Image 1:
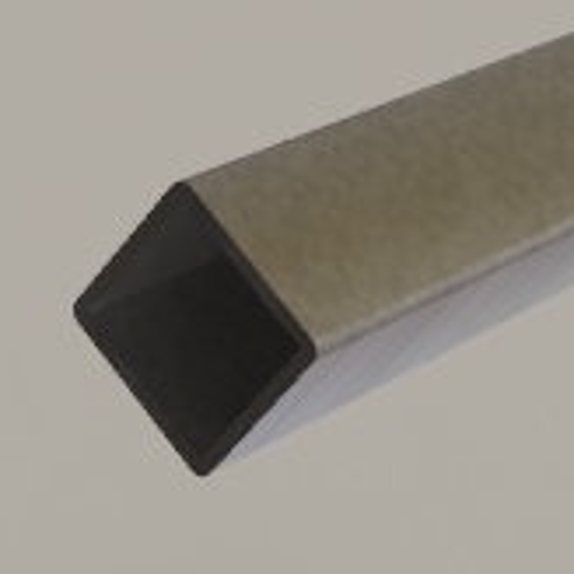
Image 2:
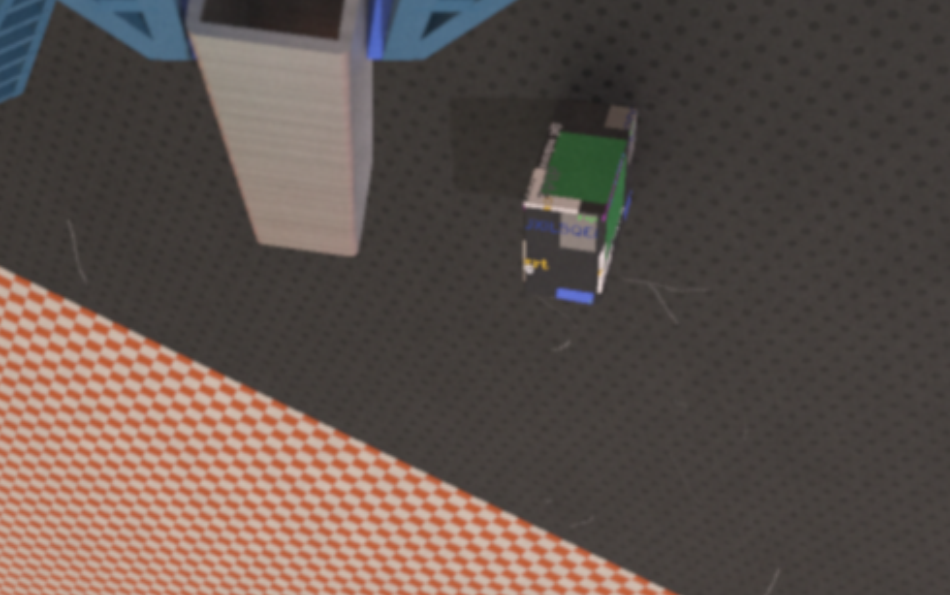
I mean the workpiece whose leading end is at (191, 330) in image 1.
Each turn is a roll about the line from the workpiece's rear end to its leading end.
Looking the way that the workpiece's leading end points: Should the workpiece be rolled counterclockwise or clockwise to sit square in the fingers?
Counterclockwise
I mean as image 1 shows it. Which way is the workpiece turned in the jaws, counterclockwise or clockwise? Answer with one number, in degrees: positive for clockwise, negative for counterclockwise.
-9
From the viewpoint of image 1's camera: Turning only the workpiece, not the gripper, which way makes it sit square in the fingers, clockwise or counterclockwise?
Clockwise
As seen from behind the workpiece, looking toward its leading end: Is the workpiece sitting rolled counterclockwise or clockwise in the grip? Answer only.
Clockwise
